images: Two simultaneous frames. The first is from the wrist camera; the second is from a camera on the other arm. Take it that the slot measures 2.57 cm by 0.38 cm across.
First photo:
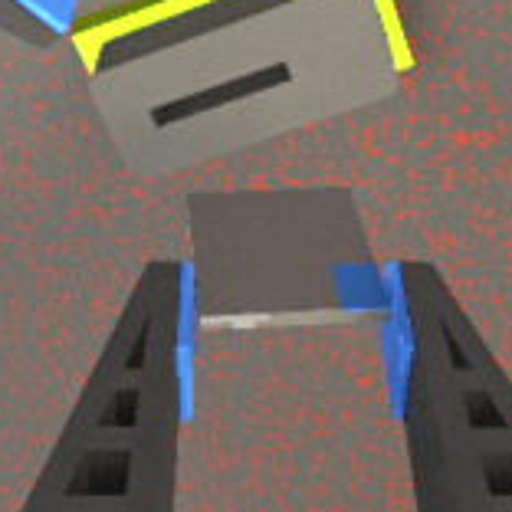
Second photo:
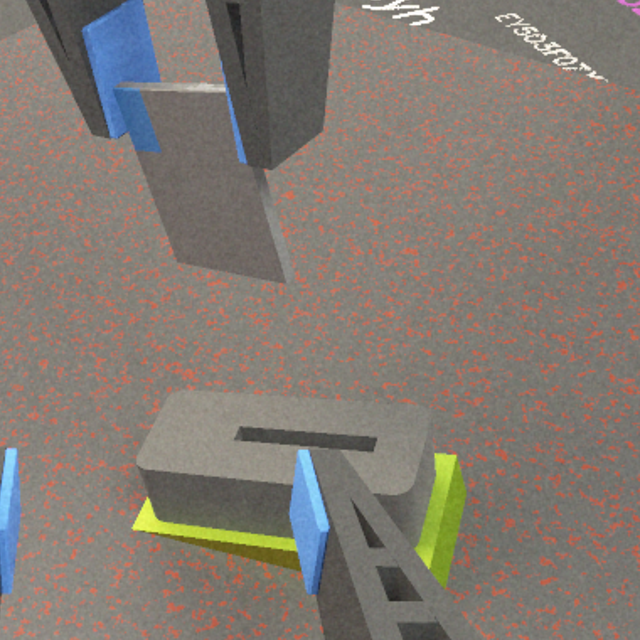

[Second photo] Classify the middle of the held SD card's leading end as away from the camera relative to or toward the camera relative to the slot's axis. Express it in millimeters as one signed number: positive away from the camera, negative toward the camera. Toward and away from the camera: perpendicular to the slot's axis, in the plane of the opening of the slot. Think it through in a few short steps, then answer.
The second photo: leading end at (233, 270), slot at (303, 438)
The first photo: leading end at (267, 195), slot at (219, 95)
Let g be the gap along the axis, d the offset away from the second photo's camera, and s the offset to the right in the second photo
s ≈ -6.0 mm
In the second photo it looks 29.0 mm out along the axis: 0.73 g + 0.68 d + 0.01 s = 29.0
In the first photo it looks 7.8 mm across the axis (right is positive): 0.74 d - 0.67 s = 7.8
Solving: g = 35.0 mm, d = 5.1 mm
=> 5.1
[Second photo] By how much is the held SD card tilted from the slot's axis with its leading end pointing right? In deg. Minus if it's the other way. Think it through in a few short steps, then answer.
Leading end at (233, 270)
30 mm back along its center line: (176, 98)
If it were straight, that would be at (195, 96)
The difference has a component of 20.1 px left
At about 7.02 px/mm, that's 20.1 / 7.02 = 2.9 mm
Its back end leans asin(2.9 / 30) = 6° that way, so its leading end points right
=> 6
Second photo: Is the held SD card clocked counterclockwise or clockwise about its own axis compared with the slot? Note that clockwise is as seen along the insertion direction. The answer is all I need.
Clockwise
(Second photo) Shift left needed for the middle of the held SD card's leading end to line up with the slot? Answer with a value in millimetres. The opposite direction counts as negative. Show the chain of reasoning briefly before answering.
Leading end at (233, 270), slot at (303, 438)
Gap along the axis ≈ 34.9 mm
Pushed straight in, it lands at (267, 426)
Its miss has a component of 33.1 px left
Scale that way ≈ 5.56 px/mm
Offset = 33.1 / 5.56 = 6.0 mm
=> -6.0
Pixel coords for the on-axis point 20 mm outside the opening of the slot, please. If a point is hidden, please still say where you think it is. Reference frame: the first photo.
(217, 150)
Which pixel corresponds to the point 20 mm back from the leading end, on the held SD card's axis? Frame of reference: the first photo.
(283, 267)
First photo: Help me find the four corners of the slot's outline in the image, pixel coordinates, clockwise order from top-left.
(148, 110), (285, 60), (292, 79), (156, 127)
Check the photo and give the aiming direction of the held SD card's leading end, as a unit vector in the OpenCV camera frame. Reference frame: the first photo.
[-0.09, -0.53, 0.85]
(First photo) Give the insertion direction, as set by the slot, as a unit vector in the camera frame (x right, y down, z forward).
[0.00, -0.56, 0.83]
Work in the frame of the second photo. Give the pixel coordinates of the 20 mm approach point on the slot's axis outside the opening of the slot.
(287, 352)
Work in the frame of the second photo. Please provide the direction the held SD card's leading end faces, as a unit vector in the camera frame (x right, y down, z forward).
[0.35, 0.72, 0.60]
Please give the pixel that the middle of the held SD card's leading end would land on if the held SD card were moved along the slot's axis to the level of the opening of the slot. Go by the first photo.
(264, 92)
